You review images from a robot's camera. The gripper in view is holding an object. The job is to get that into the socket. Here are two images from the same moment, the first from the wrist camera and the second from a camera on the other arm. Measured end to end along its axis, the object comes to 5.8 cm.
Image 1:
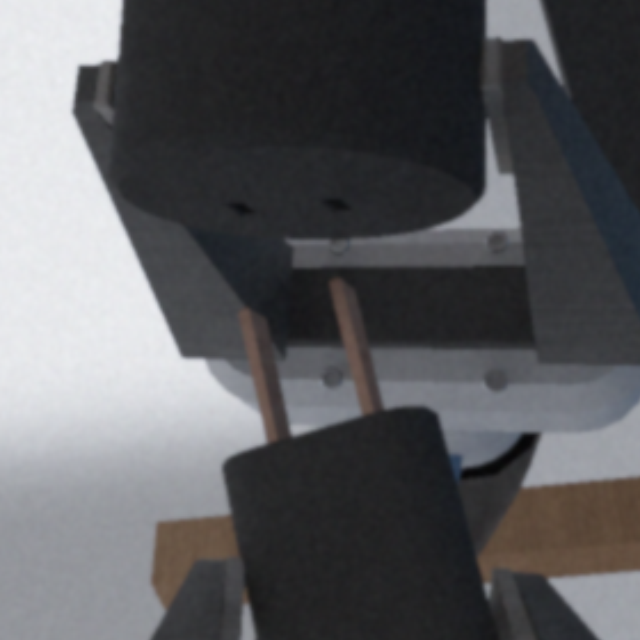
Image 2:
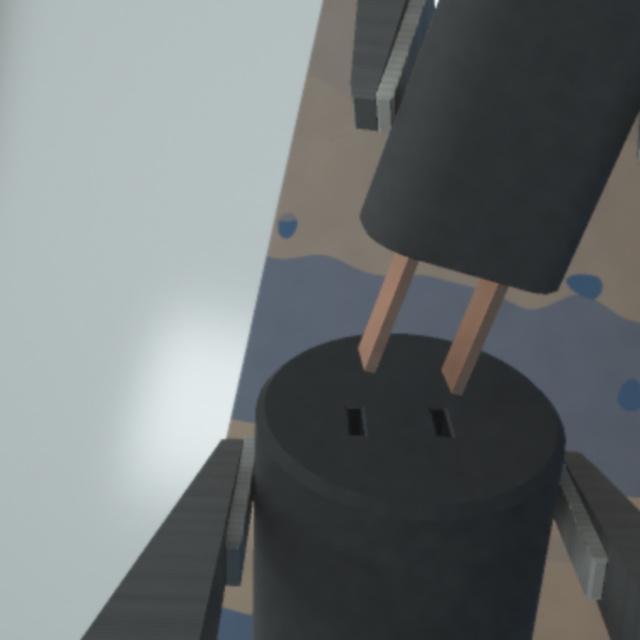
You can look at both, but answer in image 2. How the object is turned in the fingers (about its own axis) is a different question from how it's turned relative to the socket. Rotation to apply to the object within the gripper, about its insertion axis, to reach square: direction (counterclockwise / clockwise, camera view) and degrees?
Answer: clockwise, 22°
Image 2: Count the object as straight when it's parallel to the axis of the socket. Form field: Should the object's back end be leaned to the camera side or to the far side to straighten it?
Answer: The back end should be leaned 6° to the camera side.
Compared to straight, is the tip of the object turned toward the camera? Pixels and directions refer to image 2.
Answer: Yes
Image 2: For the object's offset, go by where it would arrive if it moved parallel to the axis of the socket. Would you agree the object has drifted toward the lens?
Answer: Yes
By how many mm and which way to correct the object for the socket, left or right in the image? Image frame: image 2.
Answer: 0.7 mm left
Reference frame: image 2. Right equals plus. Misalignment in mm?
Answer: 0.7 mm
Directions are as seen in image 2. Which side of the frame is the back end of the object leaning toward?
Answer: Right
